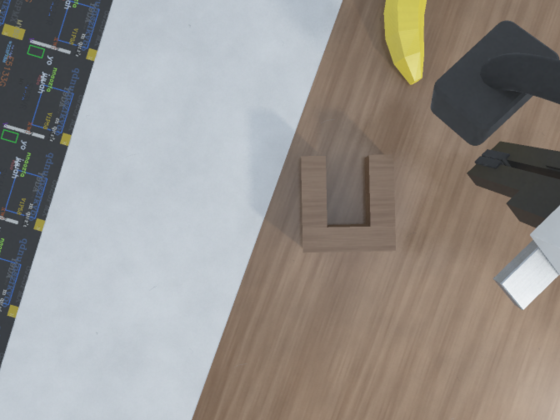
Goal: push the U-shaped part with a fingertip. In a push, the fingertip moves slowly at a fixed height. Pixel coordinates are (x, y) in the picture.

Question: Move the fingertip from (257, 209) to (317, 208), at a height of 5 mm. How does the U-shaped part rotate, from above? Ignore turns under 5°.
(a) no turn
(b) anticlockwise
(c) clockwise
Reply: a
